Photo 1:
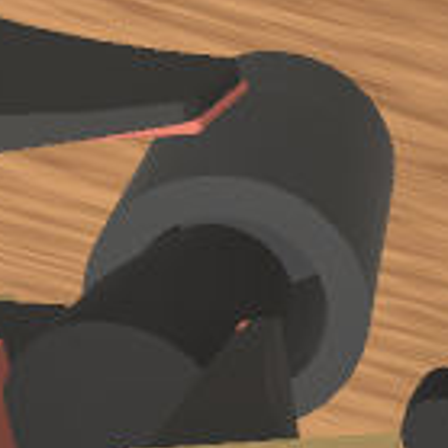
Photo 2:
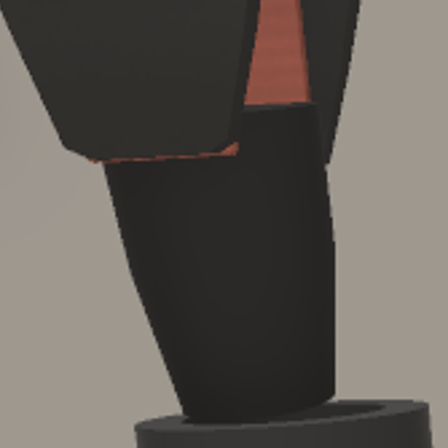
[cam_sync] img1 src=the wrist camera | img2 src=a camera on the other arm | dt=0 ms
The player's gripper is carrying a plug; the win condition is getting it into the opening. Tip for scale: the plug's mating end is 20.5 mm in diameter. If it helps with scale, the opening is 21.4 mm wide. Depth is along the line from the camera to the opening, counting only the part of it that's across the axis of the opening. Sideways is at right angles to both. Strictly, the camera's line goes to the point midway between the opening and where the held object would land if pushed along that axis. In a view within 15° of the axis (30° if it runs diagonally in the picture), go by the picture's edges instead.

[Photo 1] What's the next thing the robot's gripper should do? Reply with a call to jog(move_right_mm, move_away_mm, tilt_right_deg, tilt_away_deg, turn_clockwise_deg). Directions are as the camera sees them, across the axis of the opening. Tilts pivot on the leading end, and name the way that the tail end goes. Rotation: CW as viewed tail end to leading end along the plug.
jog(1.2, 2.2, 8, -4, 0)
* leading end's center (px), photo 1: [220, 293]
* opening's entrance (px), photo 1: [227, 308]
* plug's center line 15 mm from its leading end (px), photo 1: [172, 357]
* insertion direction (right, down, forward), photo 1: [-0.03, -0.46, 0.89]
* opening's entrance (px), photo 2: [285, 413]
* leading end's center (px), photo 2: [260, 401]
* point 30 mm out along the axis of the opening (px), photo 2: [251, 120]
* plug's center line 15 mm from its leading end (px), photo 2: [234, 259]
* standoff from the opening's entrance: 1.4 mm
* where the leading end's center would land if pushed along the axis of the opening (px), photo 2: [261, 414]
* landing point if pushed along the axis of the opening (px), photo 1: [222, 287]
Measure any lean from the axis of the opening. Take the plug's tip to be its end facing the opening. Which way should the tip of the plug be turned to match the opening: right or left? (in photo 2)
Left
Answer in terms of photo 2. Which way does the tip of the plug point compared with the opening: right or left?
Right
